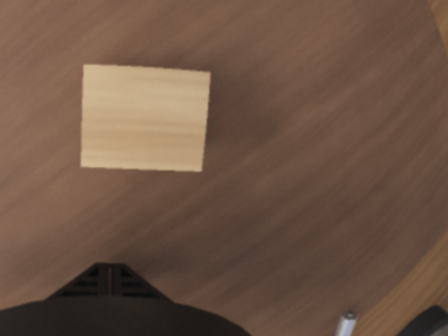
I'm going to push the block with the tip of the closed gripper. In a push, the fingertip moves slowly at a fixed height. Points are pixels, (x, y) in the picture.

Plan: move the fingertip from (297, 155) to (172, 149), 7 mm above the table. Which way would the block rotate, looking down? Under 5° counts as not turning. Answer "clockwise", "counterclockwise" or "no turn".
clockwise
